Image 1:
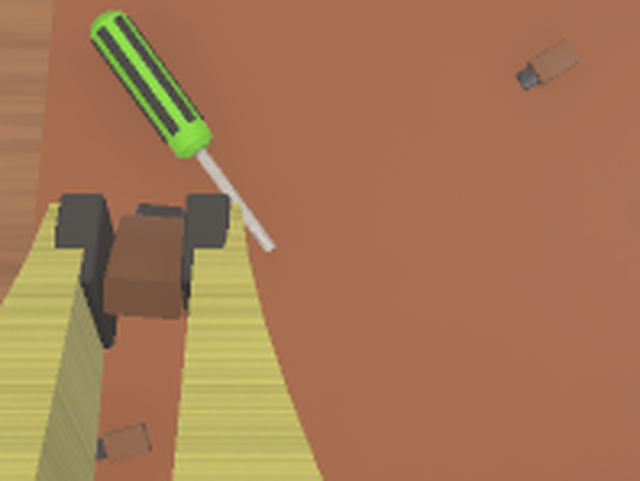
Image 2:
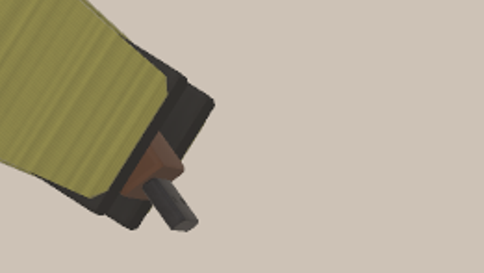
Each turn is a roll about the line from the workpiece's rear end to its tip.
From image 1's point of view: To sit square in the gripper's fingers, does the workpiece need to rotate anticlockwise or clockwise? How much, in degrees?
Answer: Anticlockwise, 6.1°

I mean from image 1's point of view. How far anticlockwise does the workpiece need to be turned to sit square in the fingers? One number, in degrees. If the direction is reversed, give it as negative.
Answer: 6.1

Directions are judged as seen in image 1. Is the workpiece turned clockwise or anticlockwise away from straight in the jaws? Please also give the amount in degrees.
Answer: Clockwise, 6.1°
